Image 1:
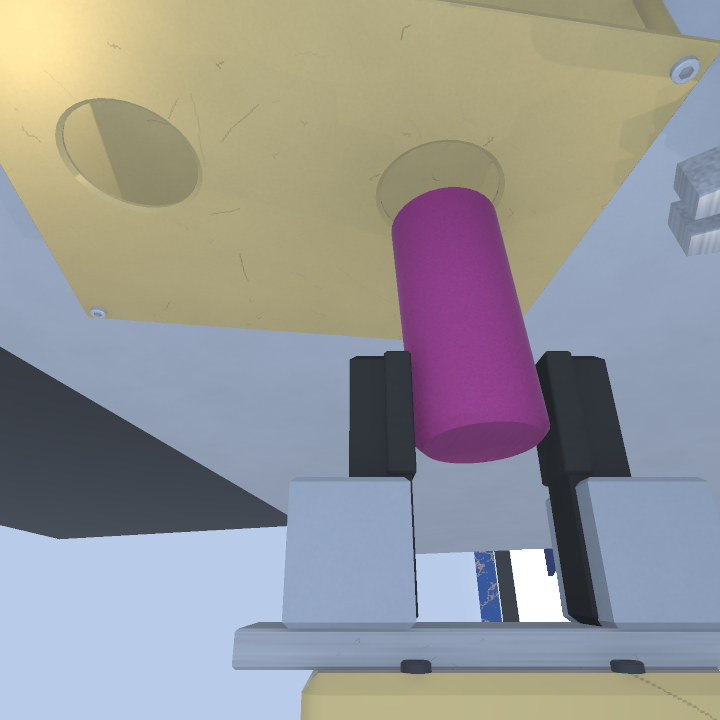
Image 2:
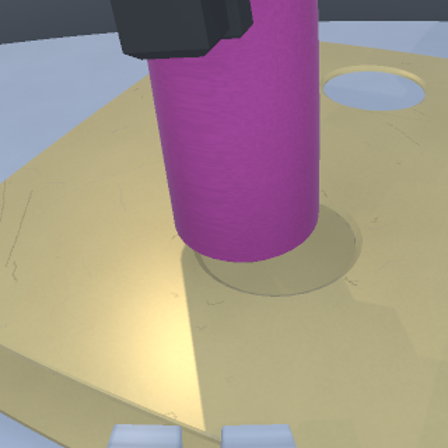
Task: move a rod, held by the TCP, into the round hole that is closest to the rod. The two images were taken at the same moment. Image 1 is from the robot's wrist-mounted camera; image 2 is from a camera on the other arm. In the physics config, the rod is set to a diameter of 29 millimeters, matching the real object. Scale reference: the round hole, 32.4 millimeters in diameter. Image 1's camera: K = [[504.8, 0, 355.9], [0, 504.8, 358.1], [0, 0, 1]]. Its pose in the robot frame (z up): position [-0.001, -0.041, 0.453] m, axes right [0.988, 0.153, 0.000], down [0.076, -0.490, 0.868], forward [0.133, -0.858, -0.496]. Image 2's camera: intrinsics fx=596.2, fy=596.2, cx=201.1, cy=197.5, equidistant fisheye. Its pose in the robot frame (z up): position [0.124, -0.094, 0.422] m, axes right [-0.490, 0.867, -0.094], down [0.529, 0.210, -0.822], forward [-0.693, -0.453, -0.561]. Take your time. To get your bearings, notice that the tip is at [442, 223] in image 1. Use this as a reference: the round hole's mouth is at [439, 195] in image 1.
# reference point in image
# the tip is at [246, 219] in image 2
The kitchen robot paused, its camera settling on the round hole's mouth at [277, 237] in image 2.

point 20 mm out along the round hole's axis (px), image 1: [445, 250]
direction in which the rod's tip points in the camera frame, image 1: [-0.05, -0.87, 0.50]
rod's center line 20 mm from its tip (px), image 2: [240, 134]
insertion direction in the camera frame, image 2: [0.09, 0.82, 0.56]
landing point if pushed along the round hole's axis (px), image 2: [247, 237]
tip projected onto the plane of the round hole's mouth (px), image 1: [441, 211]
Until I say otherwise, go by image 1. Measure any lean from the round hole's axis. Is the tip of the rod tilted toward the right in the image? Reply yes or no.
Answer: no
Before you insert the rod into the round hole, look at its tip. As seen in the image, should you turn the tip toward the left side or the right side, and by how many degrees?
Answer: The right side, 3 degrees
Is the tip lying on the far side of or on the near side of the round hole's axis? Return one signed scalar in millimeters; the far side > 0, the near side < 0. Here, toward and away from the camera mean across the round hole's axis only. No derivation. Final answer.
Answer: +6.2
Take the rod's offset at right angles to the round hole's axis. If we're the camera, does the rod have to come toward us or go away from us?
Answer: toward us
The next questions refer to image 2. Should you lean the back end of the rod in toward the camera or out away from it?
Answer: away
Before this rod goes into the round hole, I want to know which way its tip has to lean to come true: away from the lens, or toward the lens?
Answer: Toward the lens
